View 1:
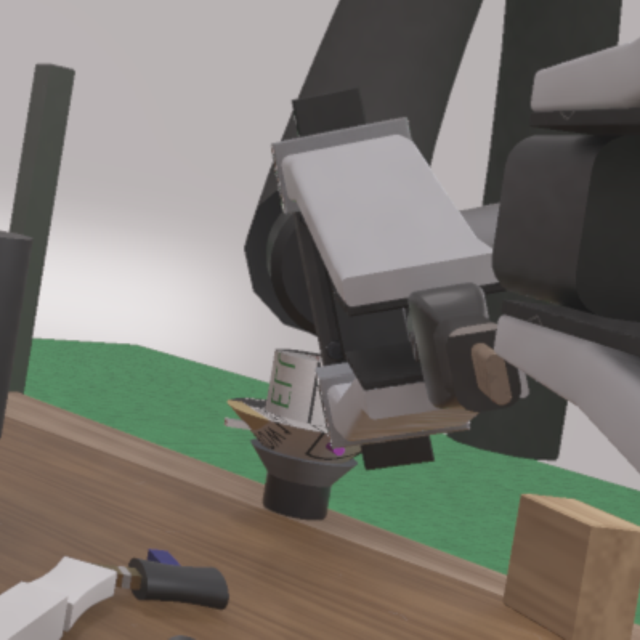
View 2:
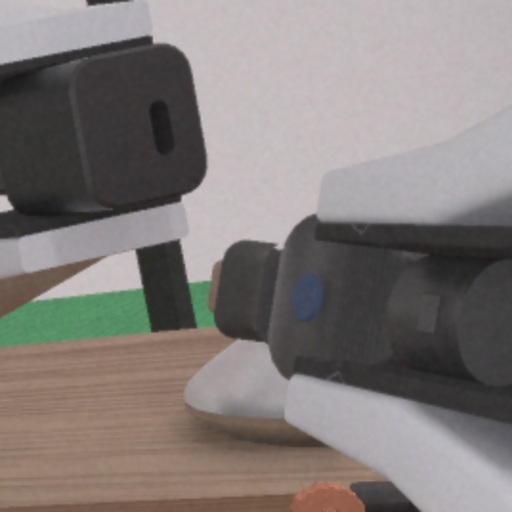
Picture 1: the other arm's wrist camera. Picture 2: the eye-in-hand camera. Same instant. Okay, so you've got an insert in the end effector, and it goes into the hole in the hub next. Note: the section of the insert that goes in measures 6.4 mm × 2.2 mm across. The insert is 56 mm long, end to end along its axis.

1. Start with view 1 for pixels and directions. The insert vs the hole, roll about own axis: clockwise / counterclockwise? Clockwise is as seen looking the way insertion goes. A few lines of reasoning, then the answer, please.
Across its tip, its midline runs from (488, 380) to (508, 377)
Matched to the hole, that would run from (488, 377) to (508, 380)
So it's rolled about 19° clockwise
=> Clockwise
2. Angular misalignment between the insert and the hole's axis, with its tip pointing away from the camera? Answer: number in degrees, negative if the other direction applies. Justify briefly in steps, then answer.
Tip at (498, 379)
50 mm back along its center line: (437, 331)
If it were straight, that would be at (361, 320)
The difference has a component of 72.4 px farther from the camera
At about 6.22 px/mm, that's 72.4 / 6.22 = 11.6 mm
Its back end leans asin(11.6 / 50) = 13° that way, so its tip points closer to the camera
=> -13
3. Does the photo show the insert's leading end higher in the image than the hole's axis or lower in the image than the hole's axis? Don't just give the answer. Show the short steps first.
Tip at (498, 379), hole at (543, 223)
Gap along the axis ≈ 5.6 mm
Pushed straight in, it lands at (519, 388)
Its miss has a component of 165.1 px down in the image
Scale that way ≈ 8.61 px/mm
Offset = 165.1 / 8.61 = 19.2 mm
=> Lower
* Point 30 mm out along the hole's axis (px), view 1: (441, 209)
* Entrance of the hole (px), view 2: (162, 127)
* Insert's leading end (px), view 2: (218, 286)
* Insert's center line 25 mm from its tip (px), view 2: (319, 299)
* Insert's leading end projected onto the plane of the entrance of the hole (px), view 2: (189, 286)
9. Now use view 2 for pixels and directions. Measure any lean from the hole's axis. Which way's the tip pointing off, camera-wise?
Away from the camera.
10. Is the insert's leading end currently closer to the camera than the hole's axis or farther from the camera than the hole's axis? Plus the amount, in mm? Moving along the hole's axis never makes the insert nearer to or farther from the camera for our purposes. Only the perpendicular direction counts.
2.3 mm farther
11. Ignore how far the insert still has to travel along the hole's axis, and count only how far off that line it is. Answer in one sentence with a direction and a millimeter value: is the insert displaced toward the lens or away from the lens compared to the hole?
It is displaced 2.3 mm away from the lens.
